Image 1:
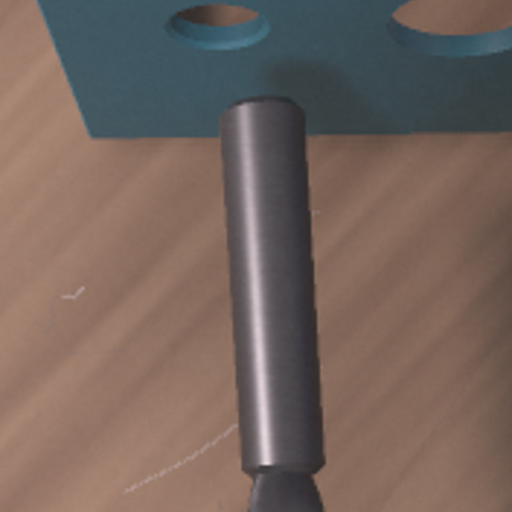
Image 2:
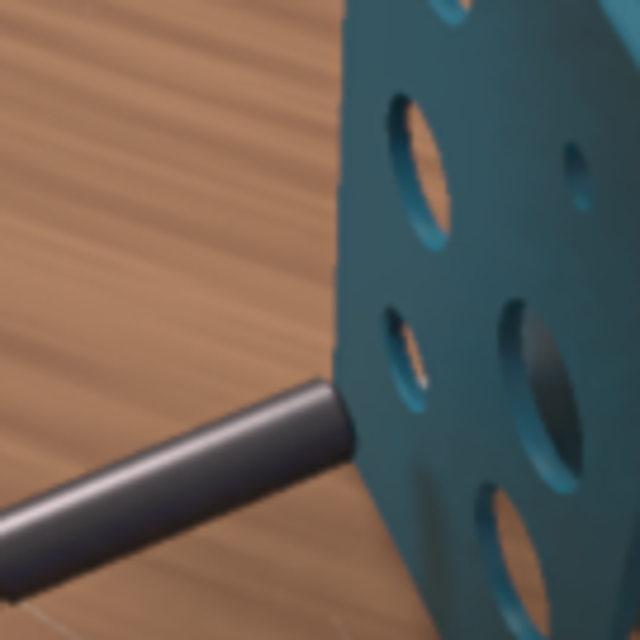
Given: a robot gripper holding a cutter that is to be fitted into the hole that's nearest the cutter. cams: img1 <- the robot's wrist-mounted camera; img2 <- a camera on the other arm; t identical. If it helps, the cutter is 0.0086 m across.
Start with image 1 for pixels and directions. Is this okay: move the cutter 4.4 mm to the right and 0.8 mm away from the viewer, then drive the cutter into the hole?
Not yet. That move goes the wrong way. Swing the cutter's rear end 4° to the left and 3° toward the viewer, pivoting on its leading end. Move the cutter 4.4 mm to the left and 0.8 mm away from the viewer. Then guide it straight in.
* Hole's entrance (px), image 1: (217, 28)
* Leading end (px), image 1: (261, 106)
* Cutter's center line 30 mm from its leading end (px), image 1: (280, 411)
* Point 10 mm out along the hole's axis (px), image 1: (217, 128)
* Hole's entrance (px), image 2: (403, 359)
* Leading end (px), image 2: (342, 416)
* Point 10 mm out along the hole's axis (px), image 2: (306, 390)
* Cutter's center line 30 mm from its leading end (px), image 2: (48, 540)
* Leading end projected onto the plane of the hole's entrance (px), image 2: (421, 390)
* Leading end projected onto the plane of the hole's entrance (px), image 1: (261, 24)
